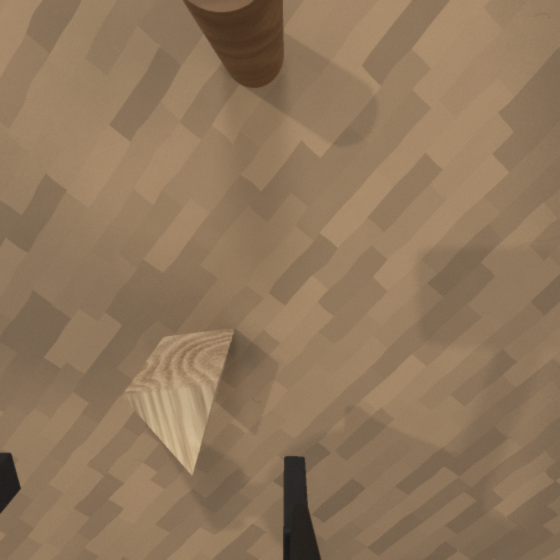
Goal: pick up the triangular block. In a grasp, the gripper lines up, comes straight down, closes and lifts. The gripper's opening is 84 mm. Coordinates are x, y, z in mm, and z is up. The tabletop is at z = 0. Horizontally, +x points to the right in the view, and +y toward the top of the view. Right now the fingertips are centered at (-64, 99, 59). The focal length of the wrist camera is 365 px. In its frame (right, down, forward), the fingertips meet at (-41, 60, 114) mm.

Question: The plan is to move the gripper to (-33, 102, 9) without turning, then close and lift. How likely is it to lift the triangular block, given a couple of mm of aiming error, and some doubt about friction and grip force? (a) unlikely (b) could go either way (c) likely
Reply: c

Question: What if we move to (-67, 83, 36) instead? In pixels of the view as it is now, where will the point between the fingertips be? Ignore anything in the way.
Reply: (168, 457)

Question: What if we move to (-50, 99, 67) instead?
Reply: (189, 495)
